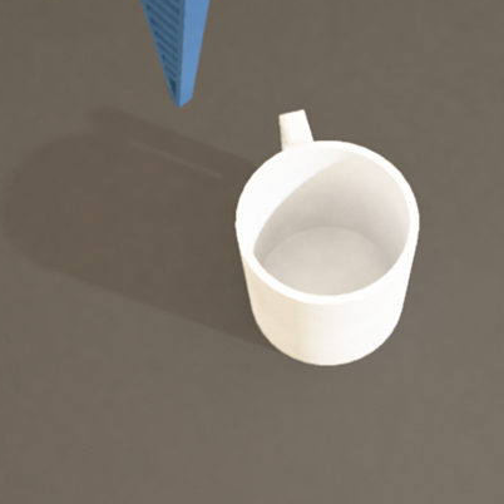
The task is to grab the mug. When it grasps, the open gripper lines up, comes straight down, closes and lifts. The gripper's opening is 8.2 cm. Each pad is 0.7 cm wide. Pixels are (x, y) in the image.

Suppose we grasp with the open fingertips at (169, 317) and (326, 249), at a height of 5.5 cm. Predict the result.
It's held firmly, and lifts cleanly.
